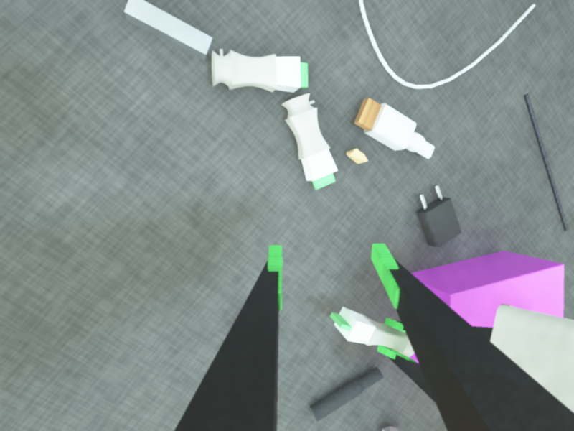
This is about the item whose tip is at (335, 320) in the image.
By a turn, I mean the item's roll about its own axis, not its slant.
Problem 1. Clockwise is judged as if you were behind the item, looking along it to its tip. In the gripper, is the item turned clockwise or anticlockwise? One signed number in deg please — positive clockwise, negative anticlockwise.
-15
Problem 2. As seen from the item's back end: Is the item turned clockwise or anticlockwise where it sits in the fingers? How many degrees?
15° anticlockwise
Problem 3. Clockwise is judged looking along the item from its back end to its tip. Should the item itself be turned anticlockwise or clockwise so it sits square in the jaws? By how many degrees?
15° clockwise
